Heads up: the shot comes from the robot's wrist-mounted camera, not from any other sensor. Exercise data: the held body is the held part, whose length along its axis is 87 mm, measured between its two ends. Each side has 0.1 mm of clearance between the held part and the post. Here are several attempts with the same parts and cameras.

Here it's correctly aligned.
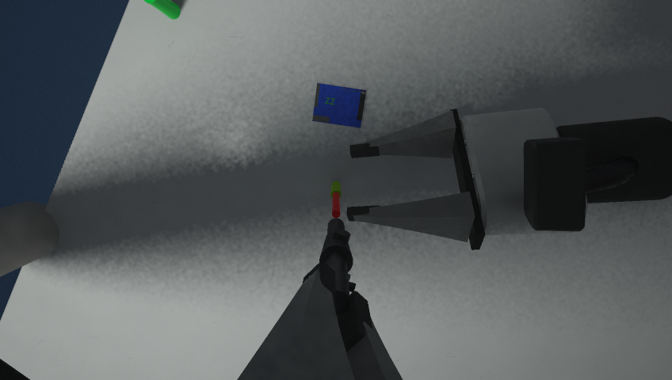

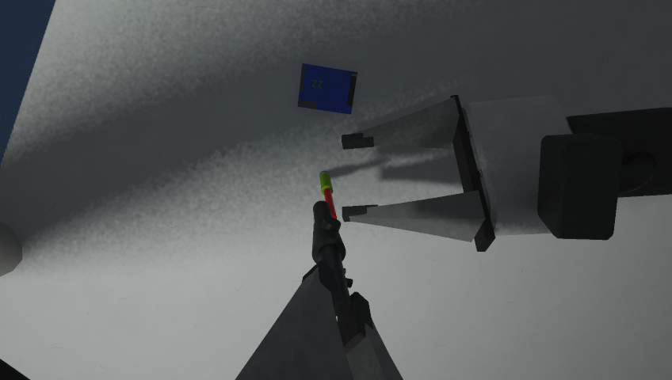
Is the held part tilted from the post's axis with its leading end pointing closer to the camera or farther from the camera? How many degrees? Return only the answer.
closer, 5°

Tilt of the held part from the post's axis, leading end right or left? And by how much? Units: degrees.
left, 1°
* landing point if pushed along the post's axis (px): (321, 207)
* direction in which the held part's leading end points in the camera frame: [-0.11, -0.35, 0.93]

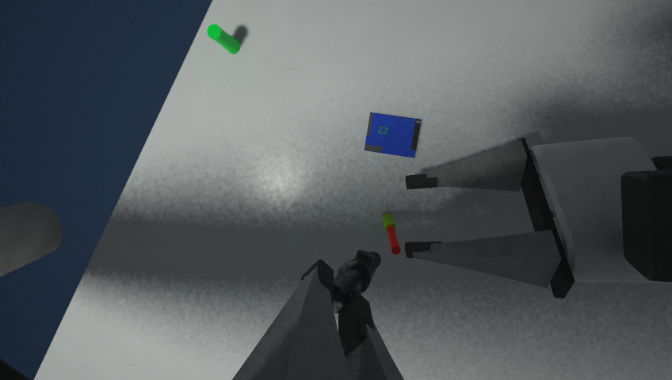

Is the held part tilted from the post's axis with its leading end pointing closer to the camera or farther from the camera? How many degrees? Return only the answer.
farther, 11°

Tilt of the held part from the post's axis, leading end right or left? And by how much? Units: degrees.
right, 9°
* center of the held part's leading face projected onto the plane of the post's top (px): (372, 255)
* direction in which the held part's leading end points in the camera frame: [0.28, 0.05, 0.96]

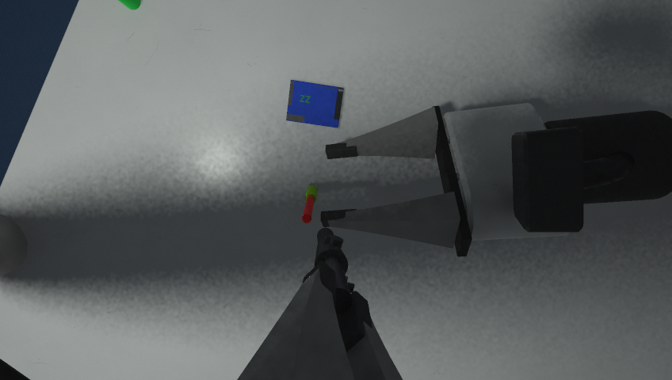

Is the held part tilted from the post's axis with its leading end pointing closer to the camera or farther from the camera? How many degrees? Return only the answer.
farther, 3°

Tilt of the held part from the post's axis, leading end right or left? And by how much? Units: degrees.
left, 3°
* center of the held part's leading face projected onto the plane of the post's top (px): (325, 235)
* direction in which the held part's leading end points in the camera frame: [-0.09, -0.13, 0.99]

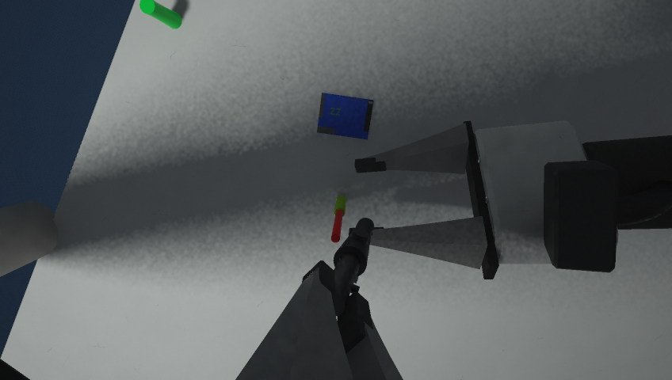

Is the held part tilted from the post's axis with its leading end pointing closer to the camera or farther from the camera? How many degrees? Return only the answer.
closer, 1°

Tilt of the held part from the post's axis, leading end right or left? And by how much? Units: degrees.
right, 10°
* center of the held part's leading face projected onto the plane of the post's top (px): (365, 221)
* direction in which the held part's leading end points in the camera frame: [0.23, -0.22, 0.95]
